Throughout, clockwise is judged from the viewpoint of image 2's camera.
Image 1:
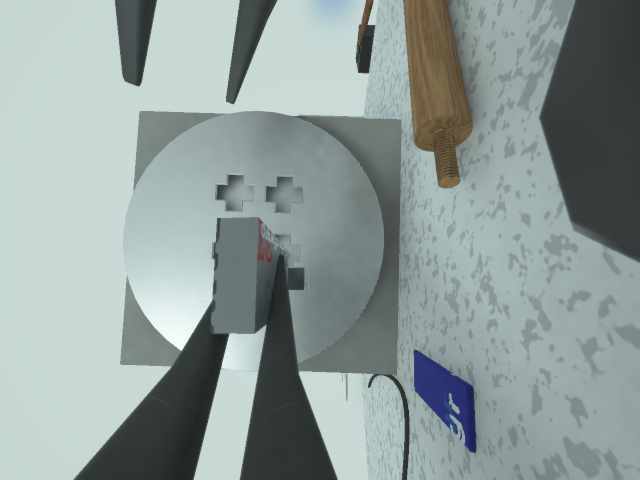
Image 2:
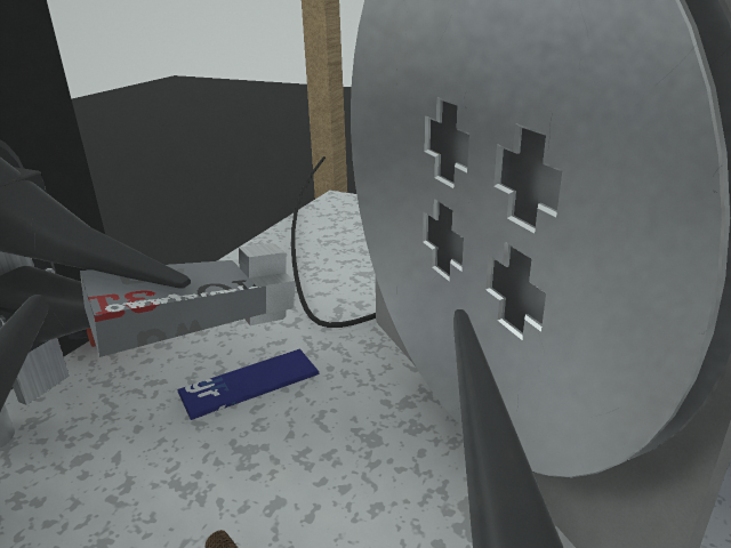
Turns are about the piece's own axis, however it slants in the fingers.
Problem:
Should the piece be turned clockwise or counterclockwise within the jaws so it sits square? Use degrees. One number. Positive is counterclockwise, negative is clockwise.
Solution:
-2
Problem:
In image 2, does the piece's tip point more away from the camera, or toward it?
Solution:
away
